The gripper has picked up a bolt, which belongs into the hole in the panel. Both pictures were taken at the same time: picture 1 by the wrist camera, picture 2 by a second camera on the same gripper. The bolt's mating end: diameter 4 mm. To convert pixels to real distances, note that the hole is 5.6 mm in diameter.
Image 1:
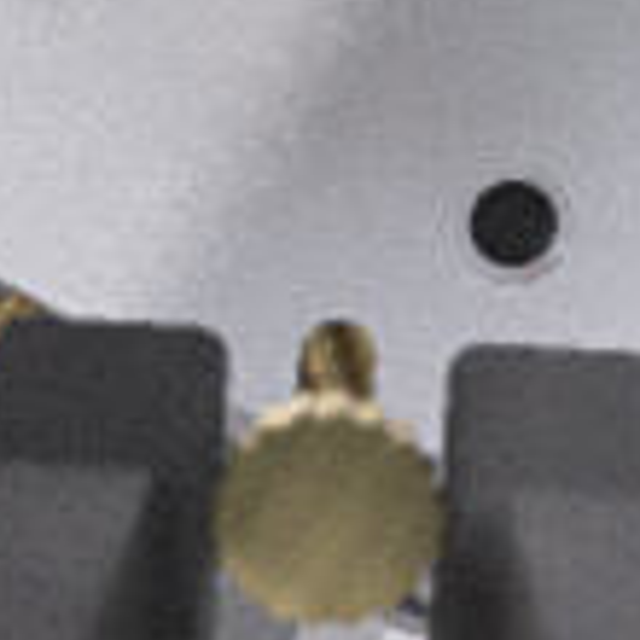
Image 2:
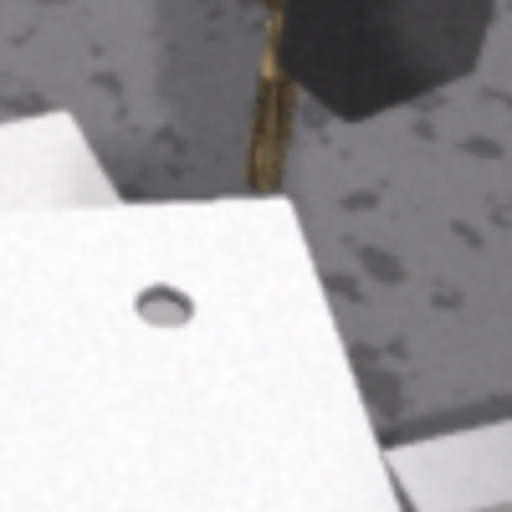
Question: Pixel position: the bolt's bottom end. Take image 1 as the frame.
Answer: (338, 354)
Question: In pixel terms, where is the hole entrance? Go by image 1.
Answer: (513, 227)
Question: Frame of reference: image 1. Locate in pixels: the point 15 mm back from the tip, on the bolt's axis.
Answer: (332, 439)
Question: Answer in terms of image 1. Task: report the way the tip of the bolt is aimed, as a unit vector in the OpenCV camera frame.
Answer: [0.03, -0.30, 0.95]
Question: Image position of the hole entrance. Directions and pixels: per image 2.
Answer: (164, 306)
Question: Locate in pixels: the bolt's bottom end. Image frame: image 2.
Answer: (262, 179)
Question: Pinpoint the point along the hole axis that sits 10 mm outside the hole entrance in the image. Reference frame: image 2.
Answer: (172, 244)
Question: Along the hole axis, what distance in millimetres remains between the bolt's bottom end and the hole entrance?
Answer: 27.9 mm
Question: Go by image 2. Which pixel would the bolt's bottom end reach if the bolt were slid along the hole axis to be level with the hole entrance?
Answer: (230, 363)
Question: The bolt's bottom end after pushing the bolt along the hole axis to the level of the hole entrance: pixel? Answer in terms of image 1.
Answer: (345, 238)
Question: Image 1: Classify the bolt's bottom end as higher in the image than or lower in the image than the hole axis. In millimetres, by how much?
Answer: 0.7 mm lower
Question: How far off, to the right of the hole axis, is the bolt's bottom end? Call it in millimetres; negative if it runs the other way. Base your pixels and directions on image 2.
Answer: 8.1
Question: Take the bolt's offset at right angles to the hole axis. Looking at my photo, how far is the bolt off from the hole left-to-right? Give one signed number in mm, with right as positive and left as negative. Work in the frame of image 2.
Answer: +8.1 mm
